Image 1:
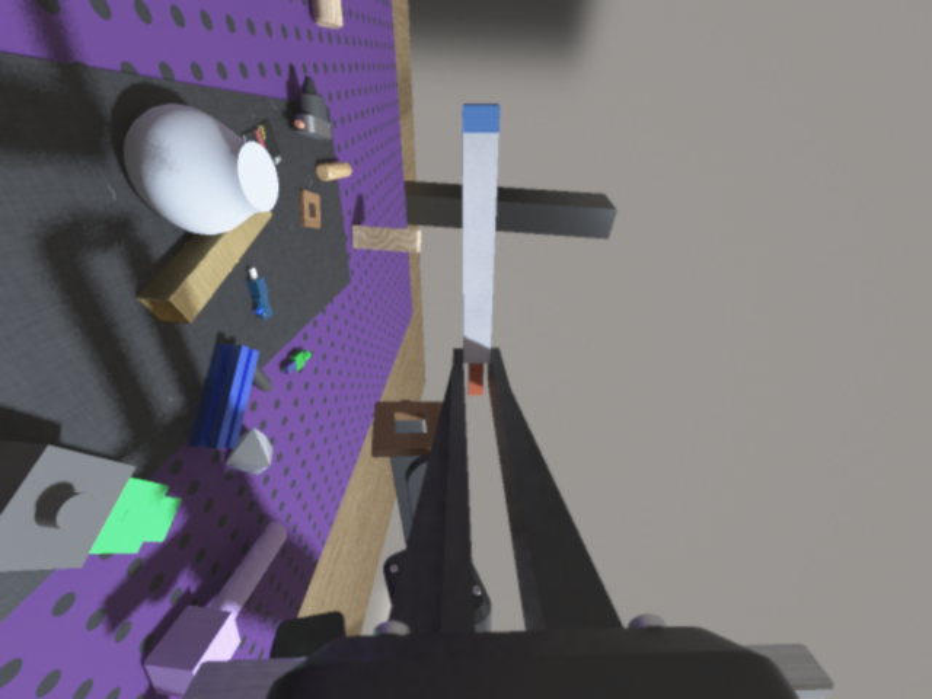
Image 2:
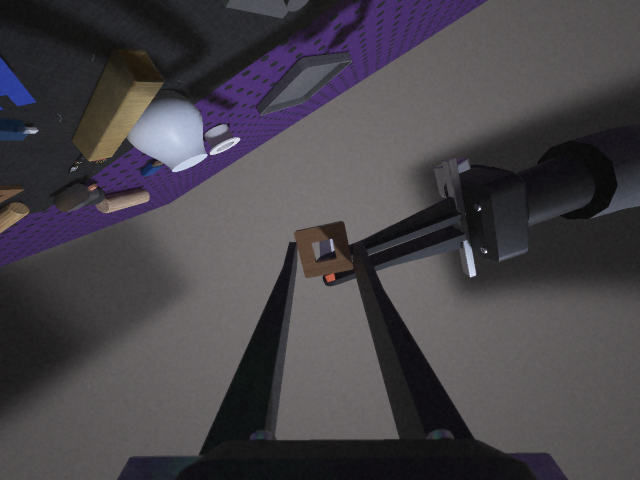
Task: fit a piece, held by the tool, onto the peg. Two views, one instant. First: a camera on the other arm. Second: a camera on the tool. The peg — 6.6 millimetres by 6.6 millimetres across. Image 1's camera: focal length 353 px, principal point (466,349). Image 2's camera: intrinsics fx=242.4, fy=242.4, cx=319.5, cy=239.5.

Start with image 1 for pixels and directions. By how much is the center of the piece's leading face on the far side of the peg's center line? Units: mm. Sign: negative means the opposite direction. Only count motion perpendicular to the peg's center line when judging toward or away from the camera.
-4.8
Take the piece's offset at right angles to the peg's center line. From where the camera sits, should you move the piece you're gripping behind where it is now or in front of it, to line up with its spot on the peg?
Behind
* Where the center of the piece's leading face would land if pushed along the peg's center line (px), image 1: (409,401)
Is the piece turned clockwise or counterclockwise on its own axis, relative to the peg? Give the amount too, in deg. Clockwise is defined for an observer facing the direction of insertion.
Clockwise, 9°
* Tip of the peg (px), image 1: (475,392)
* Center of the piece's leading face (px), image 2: (324,249)
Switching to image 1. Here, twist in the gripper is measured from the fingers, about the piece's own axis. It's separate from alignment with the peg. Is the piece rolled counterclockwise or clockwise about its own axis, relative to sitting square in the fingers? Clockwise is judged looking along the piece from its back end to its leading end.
Counterclockwise
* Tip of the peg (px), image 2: (329,277)
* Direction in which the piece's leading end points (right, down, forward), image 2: [0.03, -0.27, 0.96]
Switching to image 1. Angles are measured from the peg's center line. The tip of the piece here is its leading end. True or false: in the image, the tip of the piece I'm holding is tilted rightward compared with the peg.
True
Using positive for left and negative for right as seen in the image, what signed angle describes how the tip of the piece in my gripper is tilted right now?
-7°
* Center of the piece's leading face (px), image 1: (411,422)
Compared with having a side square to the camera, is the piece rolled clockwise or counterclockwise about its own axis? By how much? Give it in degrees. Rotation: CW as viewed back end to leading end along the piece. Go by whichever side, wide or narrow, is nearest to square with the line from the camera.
Clockwise, 5°
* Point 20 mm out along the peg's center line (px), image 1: (474,426)
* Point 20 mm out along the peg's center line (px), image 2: (331,292)
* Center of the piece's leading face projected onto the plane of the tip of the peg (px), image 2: (323,242)
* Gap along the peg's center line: 11.8 mm
